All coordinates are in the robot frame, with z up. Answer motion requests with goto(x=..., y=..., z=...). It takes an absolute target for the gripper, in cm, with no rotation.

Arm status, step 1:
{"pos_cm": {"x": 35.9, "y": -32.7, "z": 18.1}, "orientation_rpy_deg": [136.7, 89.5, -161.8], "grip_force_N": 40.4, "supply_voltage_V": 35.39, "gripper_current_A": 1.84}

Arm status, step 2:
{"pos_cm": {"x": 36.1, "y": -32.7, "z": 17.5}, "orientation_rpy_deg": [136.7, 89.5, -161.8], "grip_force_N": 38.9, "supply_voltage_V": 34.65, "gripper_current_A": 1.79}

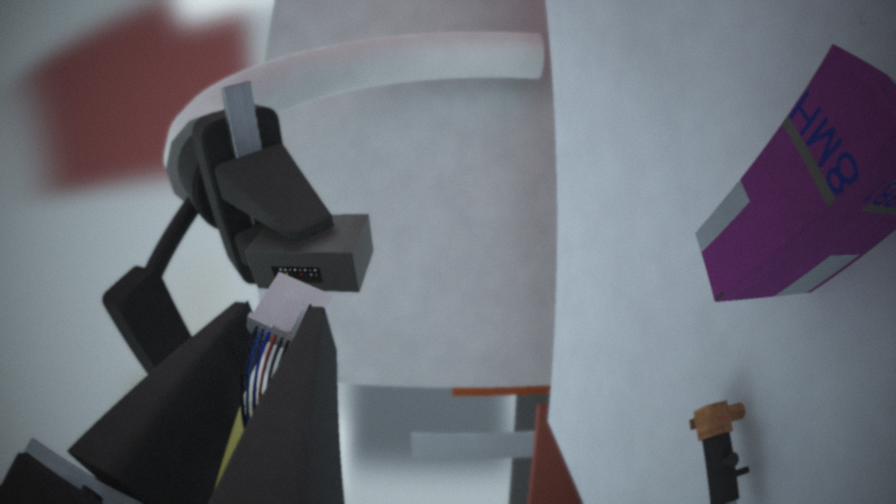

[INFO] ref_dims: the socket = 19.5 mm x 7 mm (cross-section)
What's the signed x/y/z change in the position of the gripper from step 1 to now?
{"x": 0.2, "y": 0.0, "z": -0.6}
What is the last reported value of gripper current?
1.79 A
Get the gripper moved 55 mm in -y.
goto(x=36.1, y=-38.2, z=17.5)
